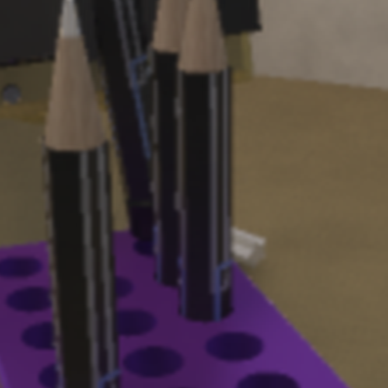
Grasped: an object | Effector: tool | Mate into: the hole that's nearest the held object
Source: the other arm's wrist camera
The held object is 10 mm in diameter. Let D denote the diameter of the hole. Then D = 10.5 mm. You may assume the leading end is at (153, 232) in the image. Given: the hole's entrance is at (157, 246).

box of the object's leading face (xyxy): [135, 224, 172, 241]
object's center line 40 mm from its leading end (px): (120, 52)
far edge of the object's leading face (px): (153, 224)
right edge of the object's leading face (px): (172, 229)
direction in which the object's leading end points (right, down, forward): [0.15, 0.94, 0.31]
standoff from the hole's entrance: 2.6 mm
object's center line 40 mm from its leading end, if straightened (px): (149, 48)
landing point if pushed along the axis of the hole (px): (154, 244)
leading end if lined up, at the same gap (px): (156, 235)

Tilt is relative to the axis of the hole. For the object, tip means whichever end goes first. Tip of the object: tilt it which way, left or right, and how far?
8° to the left

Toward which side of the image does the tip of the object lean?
Right
